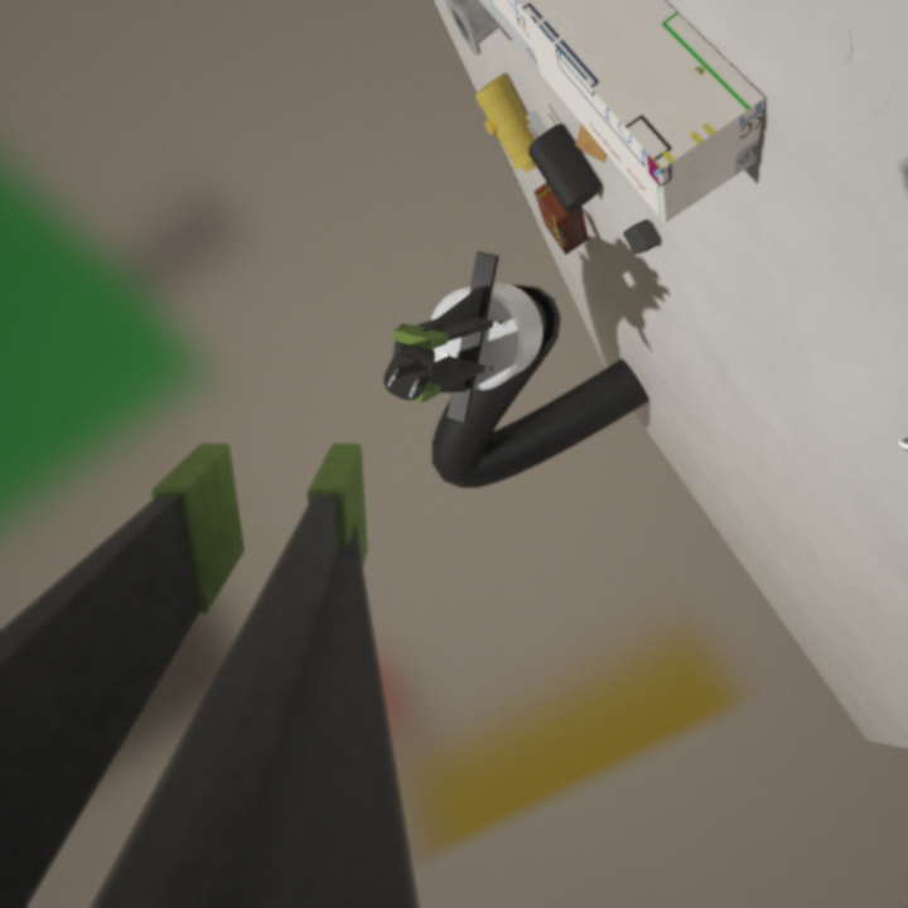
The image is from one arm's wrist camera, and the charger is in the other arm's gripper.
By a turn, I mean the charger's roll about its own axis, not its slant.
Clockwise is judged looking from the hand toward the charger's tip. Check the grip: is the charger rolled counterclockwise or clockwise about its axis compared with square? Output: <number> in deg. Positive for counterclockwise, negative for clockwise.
17.3
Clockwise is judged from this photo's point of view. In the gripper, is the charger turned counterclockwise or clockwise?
clockwise
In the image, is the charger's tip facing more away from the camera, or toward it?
toward
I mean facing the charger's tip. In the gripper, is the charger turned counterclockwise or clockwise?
clockwise
